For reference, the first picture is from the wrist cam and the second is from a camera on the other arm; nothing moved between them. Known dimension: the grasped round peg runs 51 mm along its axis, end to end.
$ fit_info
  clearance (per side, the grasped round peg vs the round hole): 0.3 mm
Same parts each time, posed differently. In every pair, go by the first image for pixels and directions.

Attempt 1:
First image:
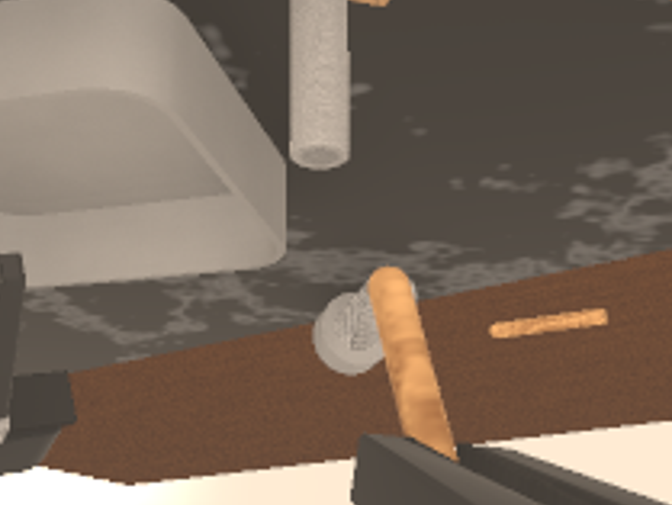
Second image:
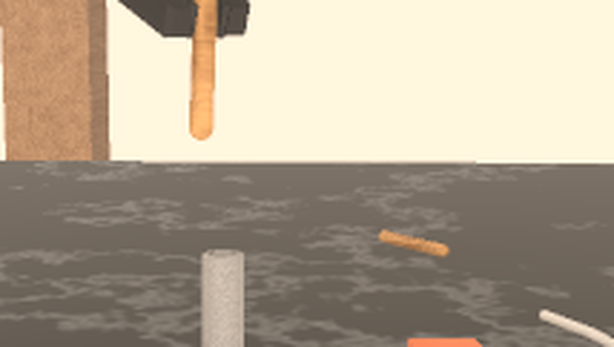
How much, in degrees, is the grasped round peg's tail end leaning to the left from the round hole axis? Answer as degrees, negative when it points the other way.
-11
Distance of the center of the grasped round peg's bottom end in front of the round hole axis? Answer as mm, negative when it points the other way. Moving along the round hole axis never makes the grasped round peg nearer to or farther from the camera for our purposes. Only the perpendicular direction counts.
+17
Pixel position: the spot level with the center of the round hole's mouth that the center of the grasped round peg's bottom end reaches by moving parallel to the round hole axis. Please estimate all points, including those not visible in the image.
(379, 113)

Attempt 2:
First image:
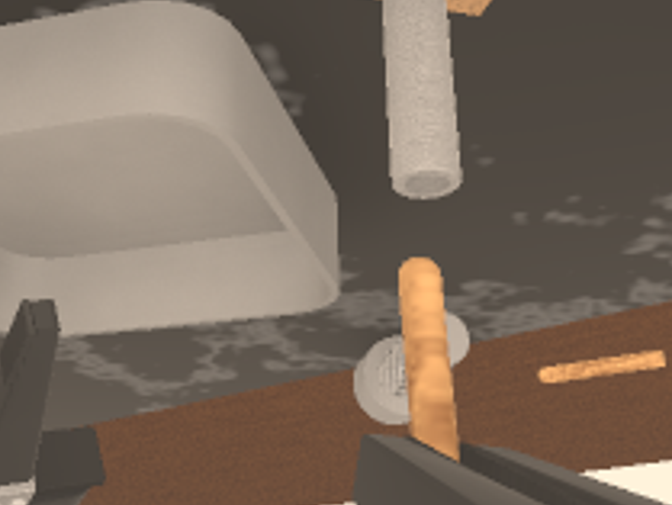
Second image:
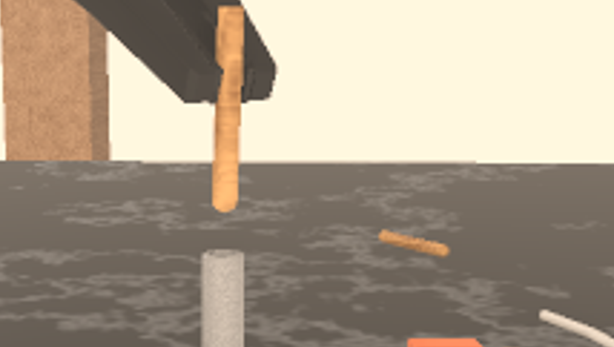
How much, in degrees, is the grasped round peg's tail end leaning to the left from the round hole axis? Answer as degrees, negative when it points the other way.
-2
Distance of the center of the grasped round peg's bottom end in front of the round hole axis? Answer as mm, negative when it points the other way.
-2
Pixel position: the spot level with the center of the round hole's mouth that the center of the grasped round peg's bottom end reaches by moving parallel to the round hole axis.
(413, 191)

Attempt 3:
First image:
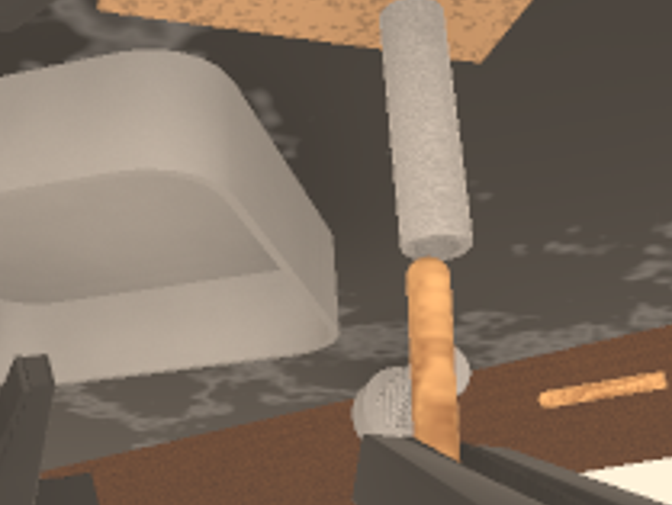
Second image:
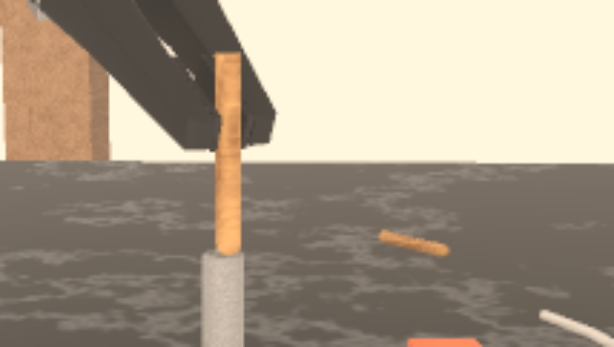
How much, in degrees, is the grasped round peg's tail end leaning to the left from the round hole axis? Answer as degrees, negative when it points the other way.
+3
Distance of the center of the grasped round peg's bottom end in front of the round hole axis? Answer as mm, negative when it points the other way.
-3
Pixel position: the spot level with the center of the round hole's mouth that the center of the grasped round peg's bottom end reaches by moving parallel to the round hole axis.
(427, 256)
